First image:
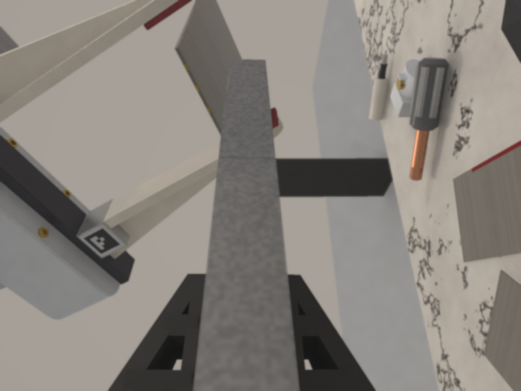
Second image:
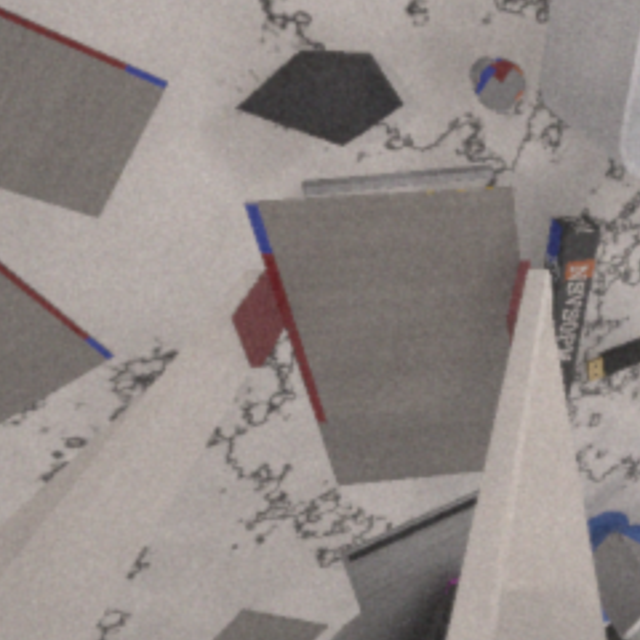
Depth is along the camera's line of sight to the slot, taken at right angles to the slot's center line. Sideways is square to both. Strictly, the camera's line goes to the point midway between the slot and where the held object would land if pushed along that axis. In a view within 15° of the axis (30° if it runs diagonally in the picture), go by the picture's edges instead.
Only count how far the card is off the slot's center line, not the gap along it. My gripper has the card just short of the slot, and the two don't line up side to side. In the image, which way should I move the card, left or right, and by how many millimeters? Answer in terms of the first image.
Right, 5.4 mm
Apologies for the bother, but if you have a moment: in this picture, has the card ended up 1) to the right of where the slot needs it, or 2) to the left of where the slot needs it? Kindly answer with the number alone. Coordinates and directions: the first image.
2
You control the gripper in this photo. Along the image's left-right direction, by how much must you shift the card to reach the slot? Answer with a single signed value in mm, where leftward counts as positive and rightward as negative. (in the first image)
-5.4 mm
